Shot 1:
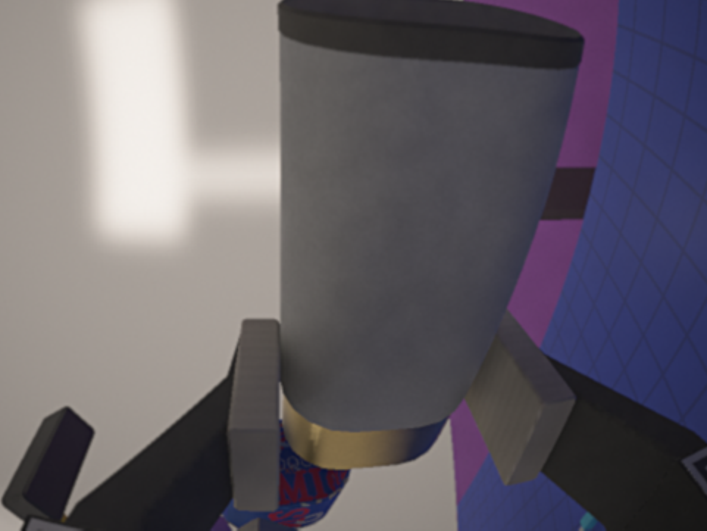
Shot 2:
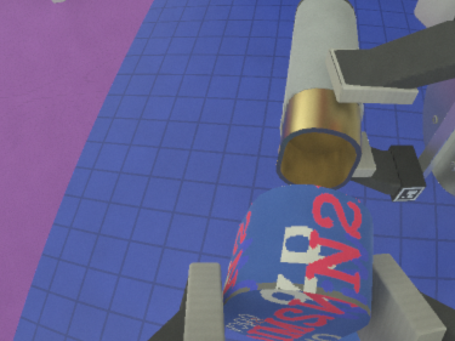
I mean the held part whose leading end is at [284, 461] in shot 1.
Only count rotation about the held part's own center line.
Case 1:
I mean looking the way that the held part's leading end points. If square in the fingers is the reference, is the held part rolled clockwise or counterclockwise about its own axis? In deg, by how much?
clockwise, 12°
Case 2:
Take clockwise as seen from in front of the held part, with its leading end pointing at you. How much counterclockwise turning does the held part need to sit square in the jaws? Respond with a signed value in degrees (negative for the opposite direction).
-12
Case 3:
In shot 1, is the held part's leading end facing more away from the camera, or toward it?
toward
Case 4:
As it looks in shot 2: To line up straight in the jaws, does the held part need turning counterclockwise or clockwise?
counterclockwise
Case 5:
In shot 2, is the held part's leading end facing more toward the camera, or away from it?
away
